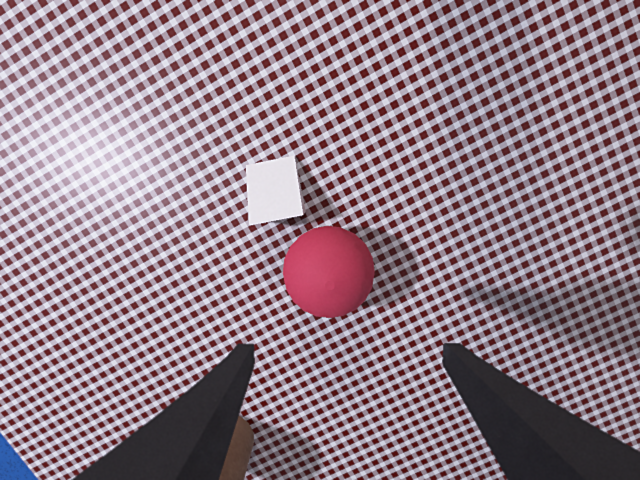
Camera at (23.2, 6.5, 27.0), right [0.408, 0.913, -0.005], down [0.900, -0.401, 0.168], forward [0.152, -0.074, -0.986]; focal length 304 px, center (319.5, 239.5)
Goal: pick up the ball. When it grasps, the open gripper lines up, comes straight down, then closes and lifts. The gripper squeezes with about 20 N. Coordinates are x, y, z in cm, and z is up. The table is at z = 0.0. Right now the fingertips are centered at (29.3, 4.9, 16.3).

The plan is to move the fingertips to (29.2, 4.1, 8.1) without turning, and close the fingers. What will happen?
The fingers miss it, and close on air.

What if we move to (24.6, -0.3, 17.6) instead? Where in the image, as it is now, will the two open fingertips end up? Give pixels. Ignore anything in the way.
(44, 313) and (262, 313)

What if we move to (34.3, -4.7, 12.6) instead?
(154, 459) and (284, 459)

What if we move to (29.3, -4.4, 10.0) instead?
(140, 355) and (258, 355)

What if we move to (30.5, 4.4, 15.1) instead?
(263, 367) and (431, 367)
